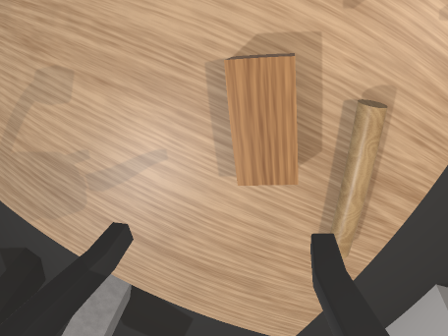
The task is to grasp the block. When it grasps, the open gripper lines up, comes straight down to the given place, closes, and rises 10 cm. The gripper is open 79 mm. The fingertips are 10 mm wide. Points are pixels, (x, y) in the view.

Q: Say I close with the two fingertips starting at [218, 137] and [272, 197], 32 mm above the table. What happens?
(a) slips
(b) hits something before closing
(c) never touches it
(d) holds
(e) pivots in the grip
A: a
